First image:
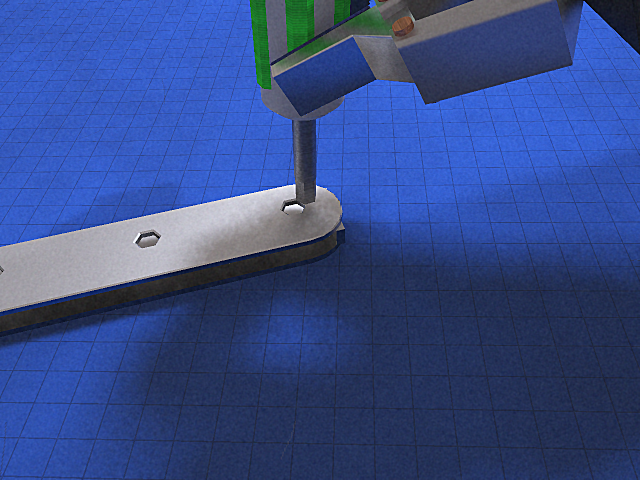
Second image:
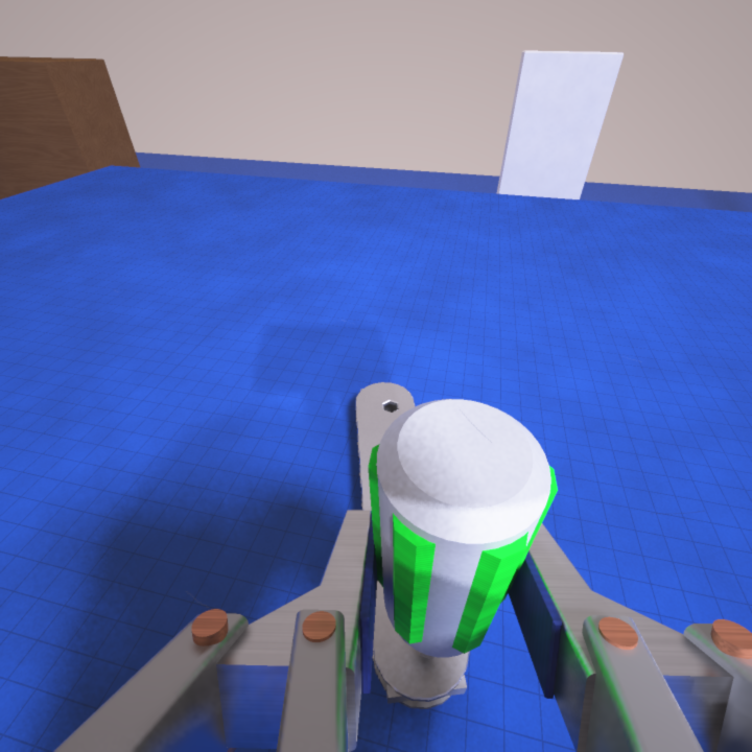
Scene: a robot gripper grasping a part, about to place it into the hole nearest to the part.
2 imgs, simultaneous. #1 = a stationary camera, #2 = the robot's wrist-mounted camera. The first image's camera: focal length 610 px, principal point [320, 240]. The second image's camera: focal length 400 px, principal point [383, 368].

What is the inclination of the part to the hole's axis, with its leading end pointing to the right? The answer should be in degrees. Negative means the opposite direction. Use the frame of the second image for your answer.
1
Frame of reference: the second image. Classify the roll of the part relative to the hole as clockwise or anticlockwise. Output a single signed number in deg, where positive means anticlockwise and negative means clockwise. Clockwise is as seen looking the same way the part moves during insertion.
8
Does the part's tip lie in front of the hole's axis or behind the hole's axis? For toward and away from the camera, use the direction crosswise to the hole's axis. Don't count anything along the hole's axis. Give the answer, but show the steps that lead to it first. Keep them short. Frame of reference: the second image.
The second image: leading end at [428, 645], hole at [428, 632]
The first image: leading end at [306, 198], hole at [293, 206]
Let g be the gap along the axis, d the offset away from the second image's camera, and s the offset to the right in the second image
s ≈ 0.9 mm
In the second image it looks -3.3 mm out along the axis: 0.32 g + 0.95 d - 0.01 s = -3.3
In the first image it looks 2.3 mm out along the axis: 0.76 g + 0.17 d + 0.63 s = 2.3
Solving: g = 3.3 mm, d = -4.6 mm
Answer: In front
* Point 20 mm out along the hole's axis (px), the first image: [288, 159]
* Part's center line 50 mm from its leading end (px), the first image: [302, 65]
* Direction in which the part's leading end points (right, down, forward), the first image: [0.01, 0.70, 0.71]
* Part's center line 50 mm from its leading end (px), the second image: [440, 575]
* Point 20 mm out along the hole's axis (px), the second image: [434, 606]
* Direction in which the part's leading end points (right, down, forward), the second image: [0.02, 0.75, 0.66]
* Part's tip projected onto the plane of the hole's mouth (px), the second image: [427, 649]
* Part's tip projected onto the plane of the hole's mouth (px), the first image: [306, 206]
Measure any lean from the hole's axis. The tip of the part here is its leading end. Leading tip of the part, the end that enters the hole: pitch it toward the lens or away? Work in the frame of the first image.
Toward the lens
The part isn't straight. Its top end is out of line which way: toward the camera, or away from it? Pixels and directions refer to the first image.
toward
